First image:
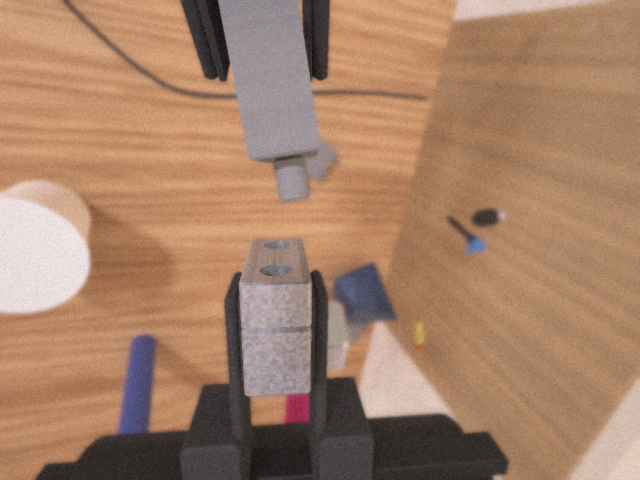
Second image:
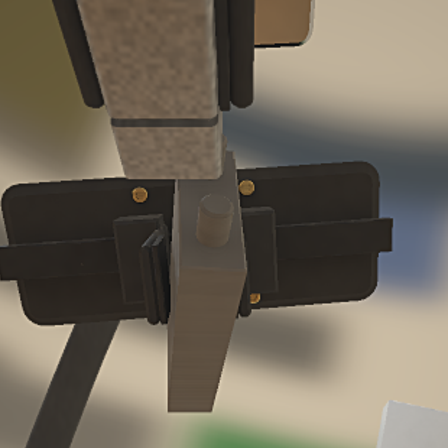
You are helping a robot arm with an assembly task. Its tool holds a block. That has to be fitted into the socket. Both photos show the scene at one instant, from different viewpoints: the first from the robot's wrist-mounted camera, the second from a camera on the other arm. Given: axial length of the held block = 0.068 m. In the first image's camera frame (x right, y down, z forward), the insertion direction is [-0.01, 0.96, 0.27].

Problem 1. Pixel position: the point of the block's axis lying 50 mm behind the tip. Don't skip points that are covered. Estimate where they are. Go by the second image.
[193, 325]
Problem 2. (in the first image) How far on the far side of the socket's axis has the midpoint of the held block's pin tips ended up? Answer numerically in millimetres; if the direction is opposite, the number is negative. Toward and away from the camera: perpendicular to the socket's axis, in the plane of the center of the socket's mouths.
-1.1
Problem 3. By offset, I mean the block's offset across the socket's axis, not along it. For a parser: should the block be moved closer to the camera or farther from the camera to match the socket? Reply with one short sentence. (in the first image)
It should be moved farther from the camera.
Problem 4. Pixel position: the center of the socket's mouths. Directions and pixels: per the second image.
[179, 105]
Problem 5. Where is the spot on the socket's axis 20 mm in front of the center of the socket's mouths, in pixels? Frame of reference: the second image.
[191, 198]
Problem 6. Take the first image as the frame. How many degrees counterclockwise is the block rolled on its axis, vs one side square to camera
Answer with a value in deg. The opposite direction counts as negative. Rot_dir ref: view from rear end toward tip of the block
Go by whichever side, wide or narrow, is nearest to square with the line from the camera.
-3
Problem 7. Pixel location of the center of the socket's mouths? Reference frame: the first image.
[276, 256]
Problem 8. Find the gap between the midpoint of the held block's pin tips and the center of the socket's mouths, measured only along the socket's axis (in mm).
13.8 mm
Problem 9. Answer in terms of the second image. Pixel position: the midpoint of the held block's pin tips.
[214, 168]
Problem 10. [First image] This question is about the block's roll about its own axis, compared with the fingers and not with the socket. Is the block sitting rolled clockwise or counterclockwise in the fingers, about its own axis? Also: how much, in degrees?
counterclockwise, 1 degree
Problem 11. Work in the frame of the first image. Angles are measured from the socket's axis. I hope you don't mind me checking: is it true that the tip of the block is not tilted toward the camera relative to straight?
No
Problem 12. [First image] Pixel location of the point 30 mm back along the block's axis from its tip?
[271, 46]
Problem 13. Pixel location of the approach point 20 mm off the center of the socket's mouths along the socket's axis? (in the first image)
[274, 166]
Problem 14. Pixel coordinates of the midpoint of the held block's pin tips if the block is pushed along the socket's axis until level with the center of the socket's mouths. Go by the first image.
[297, 257]
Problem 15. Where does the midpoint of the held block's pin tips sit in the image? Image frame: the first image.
[297, 196]
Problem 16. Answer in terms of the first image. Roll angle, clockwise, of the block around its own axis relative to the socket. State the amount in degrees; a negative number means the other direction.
4
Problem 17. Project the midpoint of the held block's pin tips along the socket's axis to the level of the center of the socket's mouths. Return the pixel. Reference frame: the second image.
[209, 100]
